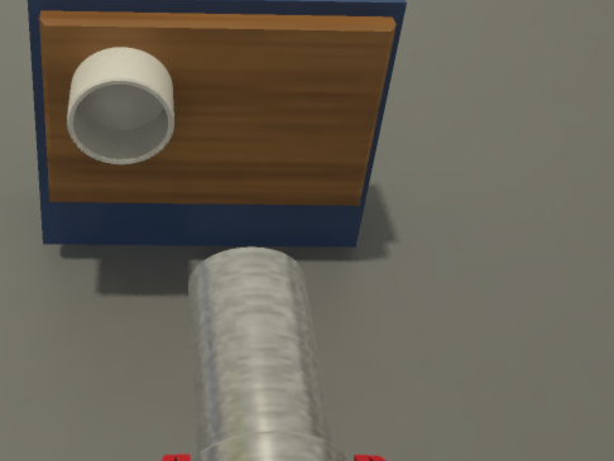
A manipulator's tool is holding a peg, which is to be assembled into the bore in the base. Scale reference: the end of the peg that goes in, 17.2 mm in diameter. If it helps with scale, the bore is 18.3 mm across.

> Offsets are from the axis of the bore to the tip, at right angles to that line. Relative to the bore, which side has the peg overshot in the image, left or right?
Right
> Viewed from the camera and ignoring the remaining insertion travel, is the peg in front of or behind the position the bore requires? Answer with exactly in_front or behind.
in_front
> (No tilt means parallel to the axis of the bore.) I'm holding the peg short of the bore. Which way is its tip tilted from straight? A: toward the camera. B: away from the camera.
A
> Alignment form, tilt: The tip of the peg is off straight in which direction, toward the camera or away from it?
The tip is off straight by 8° toward the camera.
